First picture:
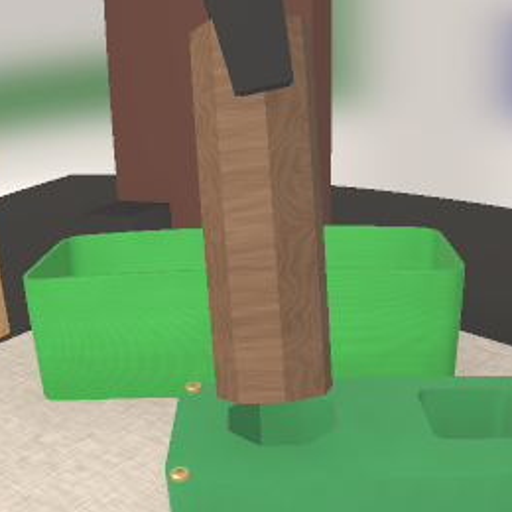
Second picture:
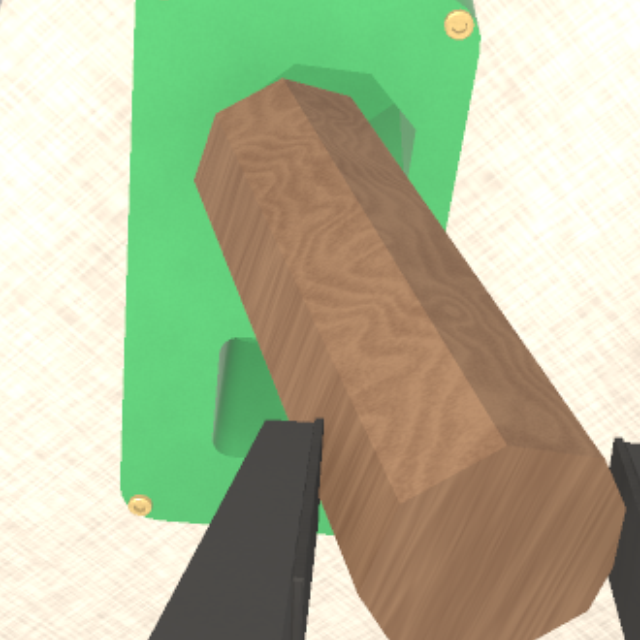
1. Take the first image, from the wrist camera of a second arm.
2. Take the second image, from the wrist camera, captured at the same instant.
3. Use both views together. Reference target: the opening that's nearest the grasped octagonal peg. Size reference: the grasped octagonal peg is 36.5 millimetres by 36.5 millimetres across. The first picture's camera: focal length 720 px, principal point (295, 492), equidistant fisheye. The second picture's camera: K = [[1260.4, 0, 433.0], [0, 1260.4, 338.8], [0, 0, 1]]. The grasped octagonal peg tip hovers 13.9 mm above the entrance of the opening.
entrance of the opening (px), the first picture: (282, 416)
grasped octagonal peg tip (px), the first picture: (275, 391)
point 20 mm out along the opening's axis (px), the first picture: (281, 365)
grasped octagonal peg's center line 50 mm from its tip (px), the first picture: (264, 242)
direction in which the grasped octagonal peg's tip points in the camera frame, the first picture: [0.06, 0.94, 0.33]
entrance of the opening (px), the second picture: (322, 151)
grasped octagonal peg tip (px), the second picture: (288, 167)
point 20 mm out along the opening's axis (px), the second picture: (320, 194)
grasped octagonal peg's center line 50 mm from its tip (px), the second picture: (353, 287)
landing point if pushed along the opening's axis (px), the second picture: (291, 138)
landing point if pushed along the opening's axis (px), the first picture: (276, 427)
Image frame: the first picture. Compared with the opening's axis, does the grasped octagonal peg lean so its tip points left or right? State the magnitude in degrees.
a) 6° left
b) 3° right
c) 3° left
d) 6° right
b
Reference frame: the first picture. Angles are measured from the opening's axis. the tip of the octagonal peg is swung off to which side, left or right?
right
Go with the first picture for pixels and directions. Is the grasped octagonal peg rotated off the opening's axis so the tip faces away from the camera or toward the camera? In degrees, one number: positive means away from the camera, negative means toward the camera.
-16
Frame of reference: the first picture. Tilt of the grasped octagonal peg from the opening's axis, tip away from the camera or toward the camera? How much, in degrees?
toward, 16°
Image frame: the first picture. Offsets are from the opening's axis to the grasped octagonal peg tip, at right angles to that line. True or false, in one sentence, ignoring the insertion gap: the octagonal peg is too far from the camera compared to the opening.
False, it is not too far from the camera.
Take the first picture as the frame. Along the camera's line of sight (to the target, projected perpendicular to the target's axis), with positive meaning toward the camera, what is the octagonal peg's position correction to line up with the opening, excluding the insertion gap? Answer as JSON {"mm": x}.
{"mm": -7}
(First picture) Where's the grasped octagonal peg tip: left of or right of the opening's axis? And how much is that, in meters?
left, 0.002 m
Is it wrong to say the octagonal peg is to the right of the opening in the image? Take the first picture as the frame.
Yes
